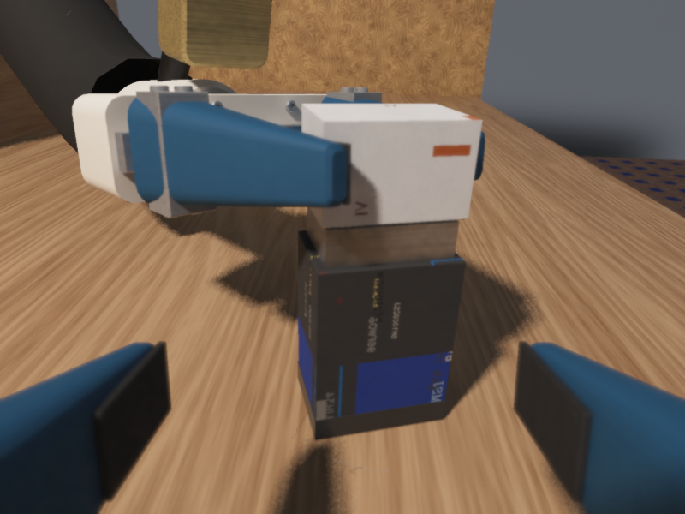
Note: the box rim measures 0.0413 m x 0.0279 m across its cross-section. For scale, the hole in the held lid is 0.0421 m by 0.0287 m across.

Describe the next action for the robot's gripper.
It's lined up and straight, so push it straight on.
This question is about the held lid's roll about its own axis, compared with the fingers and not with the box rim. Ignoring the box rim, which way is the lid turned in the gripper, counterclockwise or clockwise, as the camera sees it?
It's turned clockwise in the gripper.
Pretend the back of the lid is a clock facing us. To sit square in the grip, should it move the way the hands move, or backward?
It should move backward, 27°.
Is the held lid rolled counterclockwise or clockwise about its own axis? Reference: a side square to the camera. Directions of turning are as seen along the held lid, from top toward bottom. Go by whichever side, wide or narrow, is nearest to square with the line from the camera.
counterclockwise
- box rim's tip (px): x=379, y=210
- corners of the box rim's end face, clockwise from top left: x=307, y=199, x=423, y=194, x=459, y=221, x=326, y=230
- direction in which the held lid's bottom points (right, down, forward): [-0.03, 0.91, 0.42]
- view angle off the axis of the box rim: 71°
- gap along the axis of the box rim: 0.13 cm
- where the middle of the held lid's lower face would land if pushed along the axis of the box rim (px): x=380, y=210
